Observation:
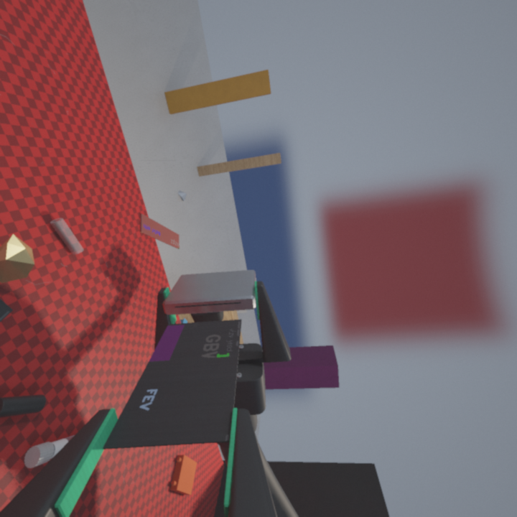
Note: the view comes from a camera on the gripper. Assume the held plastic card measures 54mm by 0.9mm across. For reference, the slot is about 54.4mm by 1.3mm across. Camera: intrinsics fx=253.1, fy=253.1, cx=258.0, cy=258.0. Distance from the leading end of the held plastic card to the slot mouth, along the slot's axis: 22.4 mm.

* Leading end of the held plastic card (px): [205, 322]
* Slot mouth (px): [207, 304]
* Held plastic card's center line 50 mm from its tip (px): [188, 376]
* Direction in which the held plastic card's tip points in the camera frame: [-0.01, -0.37, 0.93]
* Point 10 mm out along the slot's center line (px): [205, 311]
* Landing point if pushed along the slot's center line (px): [210, 305]

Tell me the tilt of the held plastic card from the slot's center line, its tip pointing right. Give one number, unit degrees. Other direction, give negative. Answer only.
0

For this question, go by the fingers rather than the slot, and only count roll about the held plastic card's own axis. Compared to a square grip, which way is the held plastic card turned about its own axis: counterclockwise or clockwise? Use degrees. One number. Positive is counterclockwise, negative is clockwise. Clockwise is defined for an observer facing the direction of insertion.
5

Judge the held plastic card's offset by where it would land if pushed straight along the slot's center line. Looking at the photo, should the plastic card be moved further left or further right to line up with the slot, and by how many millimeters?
Further left, 2.1 mm

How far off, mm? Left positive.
-2.1 mm
